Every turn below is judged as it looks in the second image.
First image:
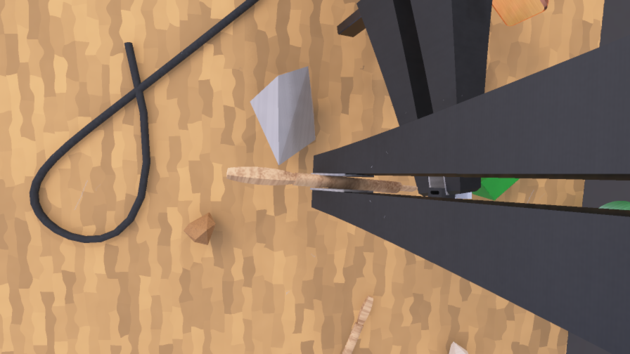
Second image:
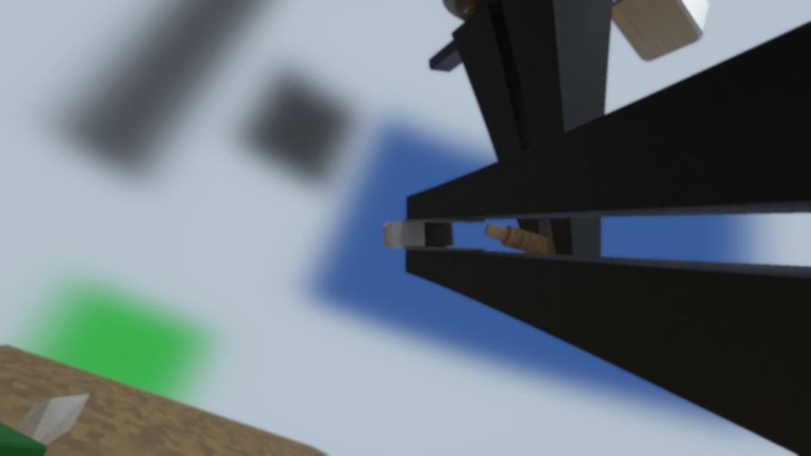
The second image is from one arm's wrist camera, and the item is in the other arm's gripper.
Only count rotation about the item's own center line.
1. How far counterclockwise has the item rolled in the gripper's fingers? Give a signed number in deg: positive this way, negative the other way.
-20

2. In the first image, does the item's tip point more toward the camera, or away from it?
away
